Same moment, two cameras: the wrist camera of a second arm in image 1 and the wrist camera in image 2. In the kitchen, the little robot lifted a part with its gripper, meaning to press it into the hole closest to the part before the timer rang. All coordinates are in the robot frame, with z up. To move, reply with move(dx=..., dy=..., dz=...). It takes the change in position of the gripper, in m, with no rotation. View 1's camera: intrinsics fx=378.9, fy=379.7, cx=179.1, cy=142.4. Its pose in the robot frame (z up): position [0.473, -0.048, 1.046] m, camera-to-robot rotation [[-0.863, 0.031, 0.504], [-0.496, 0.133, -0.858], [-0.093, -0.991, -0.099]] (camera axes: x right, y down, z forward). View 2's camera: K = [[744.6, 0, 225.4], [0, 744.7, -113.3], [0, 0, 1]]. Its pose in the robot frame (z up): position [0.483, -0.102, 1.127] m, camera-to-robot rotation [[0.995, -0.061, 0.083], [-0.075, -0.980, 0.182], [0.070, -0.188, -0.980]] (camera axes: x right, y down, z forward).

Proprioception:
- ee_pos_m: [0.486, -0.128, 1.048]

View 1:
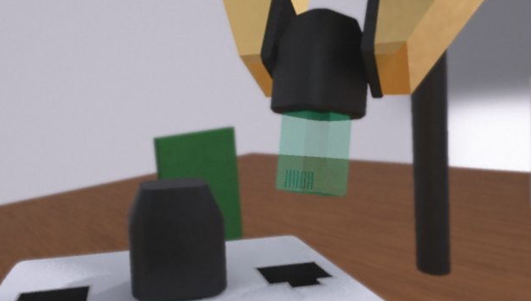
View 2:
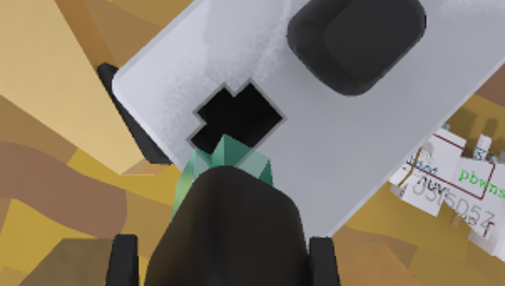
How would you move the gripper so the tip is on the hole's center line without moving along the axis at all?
move(dx=0.003, dy=0.004, dz=0.000)
